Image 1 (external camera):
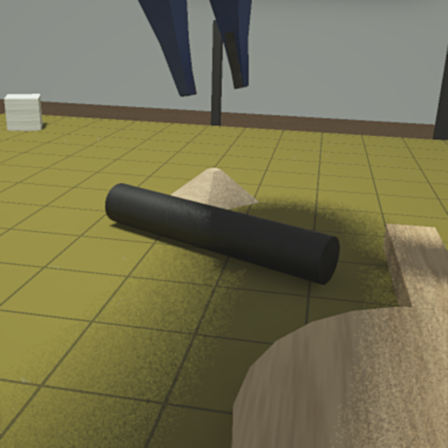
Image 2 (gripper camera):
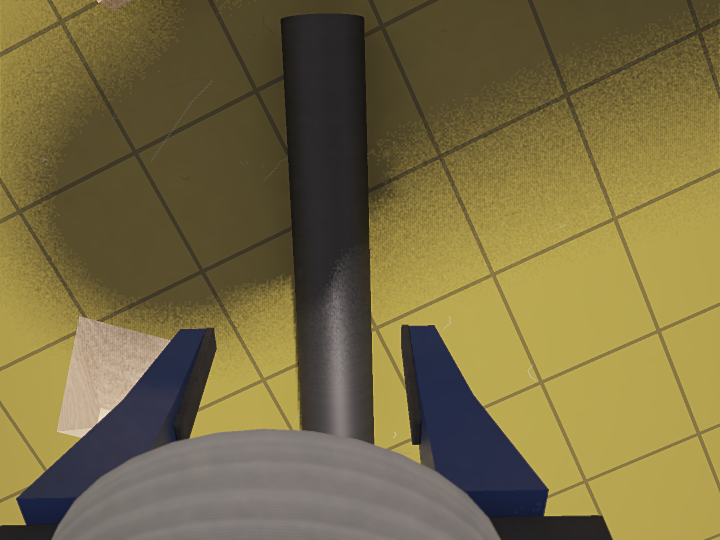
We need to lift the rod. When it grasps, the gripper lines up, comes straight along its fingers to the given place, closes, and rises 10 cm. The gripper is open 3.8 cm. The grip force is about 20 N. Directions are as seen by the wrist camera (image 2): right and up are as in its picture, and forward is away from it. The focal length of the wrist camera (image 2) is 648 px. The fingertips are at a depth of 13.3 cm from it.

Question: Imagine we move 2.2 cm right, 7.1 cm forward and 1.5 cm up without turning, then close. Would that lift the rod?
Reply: No.
